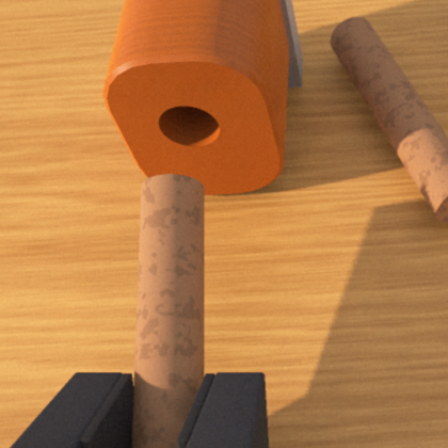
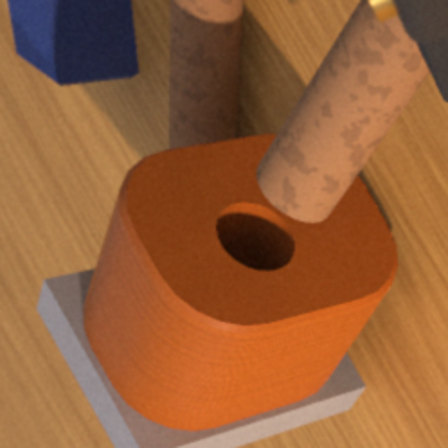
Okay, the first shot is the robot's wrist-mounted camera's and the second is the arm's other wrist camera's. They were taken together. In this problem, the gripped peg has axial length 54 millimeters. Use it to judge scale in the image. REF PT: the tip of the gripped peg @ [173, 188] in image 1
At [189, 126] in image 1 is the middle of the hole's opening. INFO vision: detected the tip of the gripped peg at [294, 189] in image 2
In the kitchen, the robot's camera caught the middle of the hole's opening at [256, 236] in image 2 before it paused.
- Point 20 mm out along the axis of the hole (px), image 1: [176, 216]
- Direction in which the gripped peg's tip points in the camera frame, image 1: [-0.09, -0.92, 0.38]
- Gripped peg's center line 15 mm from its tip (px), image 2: [346, 110]
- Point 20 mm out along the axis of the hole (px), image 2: [298, 149]
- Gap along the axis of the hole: 1.33 cm
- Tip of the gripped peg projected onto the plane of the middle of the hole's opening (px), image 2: [266, 245]
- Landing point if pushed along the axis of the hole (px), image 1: [182, 130]
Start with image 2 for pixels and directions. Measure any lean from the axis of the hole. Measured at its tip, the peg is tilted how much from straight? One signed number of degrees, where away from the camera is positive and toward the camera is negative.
-10°
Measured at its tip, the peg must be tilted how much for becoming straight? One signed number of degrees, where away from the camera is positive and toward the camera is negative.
+10°
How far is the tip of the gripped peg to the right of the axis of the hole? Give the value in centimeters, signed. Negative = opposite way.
0.17
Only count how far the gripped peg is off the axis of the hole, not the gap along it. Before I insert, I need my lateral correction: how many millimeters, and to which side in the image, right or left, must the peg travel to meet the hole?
1.7 mm, left
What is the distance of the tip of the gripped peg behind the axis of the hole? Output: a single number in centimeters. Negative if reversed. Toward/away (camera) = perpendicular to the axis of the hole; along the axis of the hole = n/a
-0.04
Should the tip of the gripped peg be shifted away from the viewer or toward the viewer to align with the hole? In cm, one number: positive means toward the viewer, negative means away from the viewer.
-0.04
